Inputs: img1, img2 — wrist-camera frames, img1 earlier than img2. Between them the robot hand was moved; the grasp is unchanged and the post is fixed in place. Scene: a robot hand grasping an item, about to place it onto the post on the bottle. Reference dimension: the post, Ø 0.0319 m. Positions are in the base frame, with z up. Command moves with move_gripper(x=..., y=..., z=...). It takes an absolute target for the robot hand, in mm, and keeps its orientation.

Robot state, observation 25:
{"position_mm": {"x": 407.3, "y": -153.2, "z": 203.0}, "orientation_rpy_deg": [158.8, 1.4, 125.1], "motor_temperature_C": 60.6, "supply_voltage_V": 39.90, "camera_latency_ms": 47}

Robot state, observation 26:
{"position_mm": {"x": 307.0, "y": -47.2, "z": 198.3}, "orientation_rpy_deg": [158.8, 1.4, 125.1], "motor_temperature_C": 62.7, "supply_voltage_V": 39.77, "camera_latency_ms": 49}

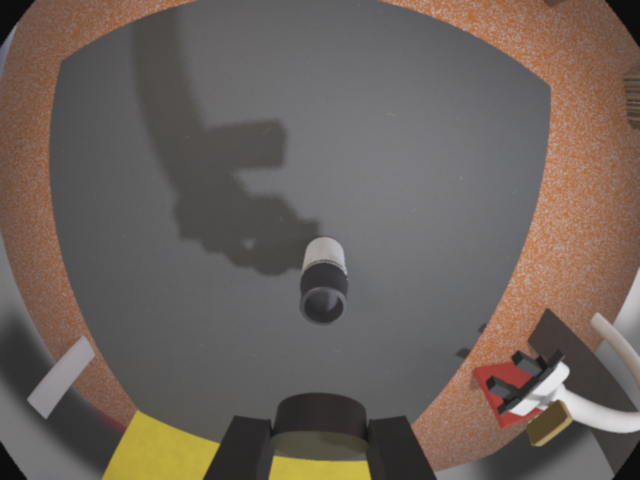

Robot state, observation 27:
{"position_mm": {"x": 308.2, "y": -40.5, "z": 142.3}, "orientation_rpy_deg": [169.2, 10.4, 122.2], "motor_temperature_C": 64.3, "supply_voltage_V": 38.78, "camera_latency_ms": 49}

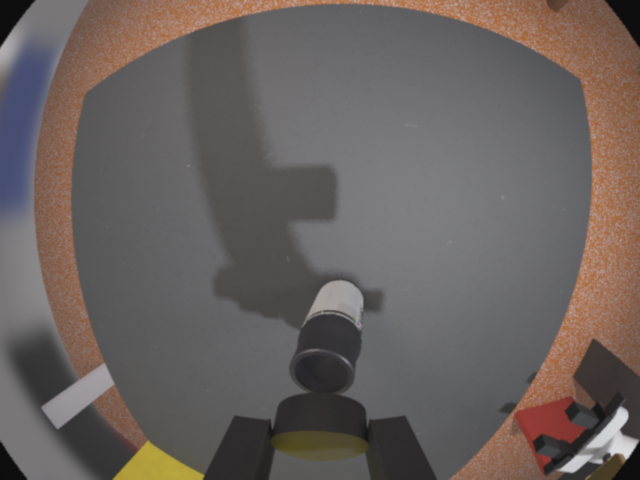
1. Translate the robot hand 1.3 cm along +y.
move_gripper(x=308.2, y=-27.5, z=142.3)

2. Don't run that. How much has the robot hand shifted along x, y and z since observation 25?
{"x": -99.1, "y": 112.7, "z": -60.7}
